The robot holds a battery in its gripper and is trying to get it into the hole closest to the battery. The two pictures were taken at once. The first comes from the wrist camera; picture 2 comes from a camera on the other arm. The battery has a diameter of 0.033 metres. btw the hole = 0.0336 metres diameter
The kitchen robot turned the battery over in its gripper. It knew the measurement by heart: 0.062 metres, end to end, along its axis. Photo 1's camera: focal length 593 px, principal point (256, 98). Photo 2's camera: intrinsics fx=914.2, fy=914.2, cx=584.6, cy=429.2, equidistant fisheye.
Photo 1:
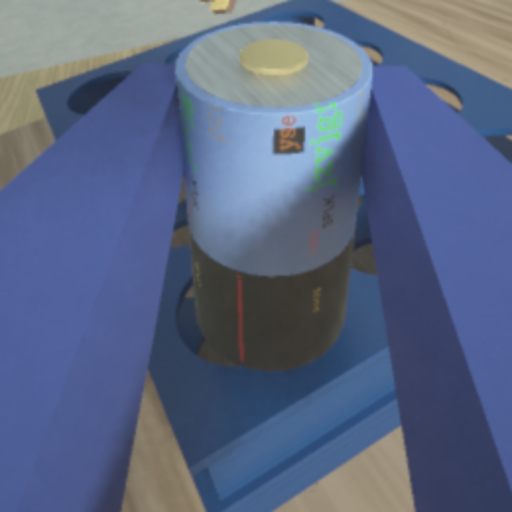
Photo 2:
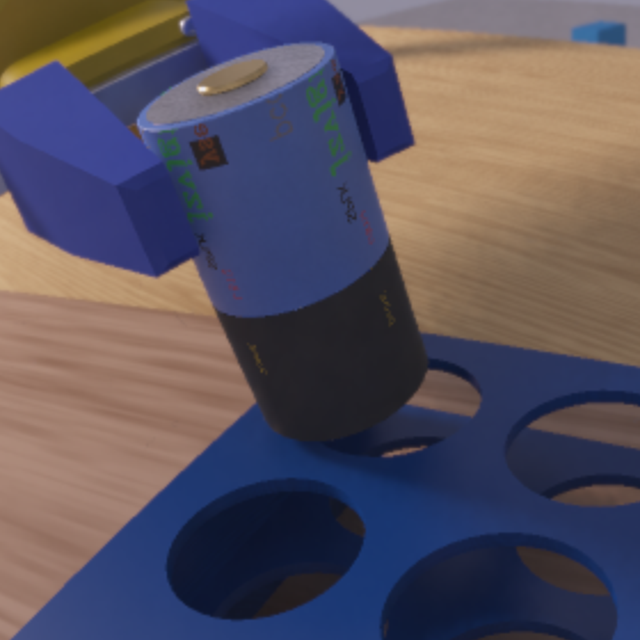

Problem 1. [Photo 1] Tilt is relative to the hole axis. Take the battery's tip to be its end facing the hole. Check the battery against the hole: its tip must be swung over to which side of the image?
Right

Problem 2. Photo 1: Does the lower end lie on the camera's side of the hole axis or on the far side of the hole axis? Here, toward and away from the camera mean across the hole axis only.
camera's side

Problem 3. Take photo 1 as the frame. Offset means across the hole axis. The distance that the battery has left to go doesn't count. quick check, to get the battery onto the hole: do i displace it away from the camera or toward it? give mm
away from the camera, 6.8 mm

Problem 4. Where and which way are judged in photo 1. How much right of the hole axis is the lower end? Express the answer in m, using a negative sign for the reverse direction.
0.0055
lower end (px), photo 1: (270, 304)
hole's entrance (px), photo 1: (245, 301)
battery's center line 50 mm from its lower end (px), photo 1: (272, 115)
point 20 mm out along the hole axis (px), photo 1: (229, 240)
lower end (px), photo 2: (344, 383)
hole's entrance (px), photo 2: (393, 403)
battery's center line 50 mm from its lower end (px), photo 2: (255, 142)
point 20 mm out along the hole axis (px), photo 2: (376, 309)
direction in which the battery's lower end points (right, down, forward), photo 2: [0.15, 0.74, 0.66]
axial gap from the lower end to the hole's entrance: 0.0050 m
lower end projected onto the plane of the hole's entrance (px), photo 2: (349, 405)
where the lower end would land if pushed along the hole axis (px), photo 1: (273, 319)

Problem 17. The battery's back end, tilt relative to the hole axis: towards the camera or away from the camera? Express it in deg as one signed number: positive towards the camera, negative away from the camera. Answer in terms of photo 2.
3.9

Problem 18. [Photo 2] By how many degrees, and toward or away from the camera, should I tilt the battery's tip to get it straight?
3.9 degrees, toward the camera.
